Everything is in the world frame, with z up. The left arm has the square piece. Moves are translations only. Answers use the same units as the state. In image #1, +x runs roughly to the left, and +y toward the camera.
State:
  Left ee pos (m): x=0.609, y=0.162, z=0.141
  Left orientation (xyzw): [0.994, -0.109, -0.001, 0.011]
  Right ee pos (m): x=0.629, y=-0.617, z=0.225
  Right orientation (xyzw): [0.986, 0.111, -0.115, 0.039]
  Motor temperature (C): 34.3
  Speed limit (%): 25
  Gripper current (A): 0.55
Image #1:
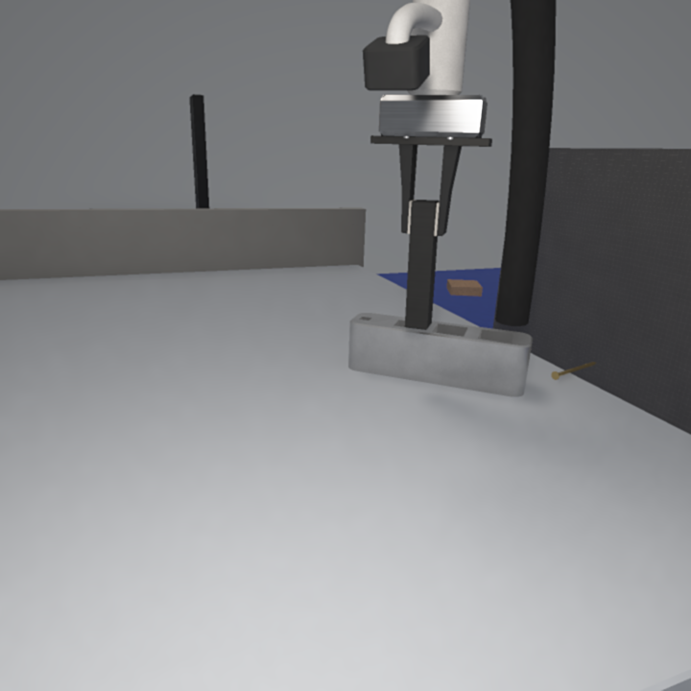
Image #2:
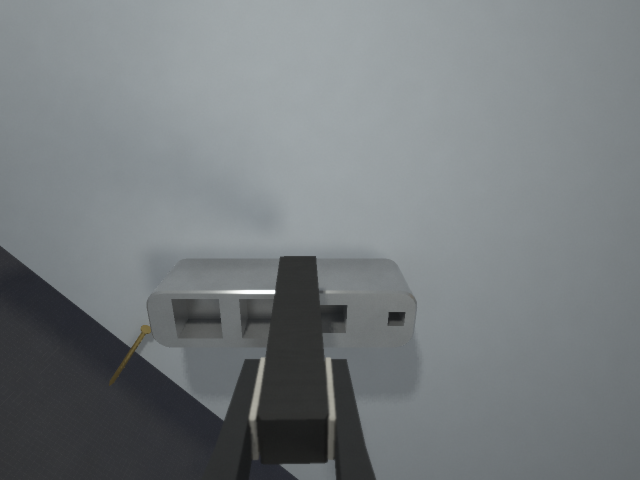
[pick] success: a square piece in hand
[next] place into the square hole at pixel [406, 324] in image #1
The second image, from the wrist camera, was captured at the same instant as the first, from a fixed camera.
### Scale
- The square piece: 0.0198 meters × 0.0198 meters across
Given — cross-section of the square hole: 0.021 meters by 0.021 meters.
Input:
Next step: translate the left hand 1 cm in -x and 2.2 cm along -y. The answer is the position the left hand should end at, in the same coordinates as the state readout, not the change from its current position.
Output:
x=0.599, y=0.140, z=0.141
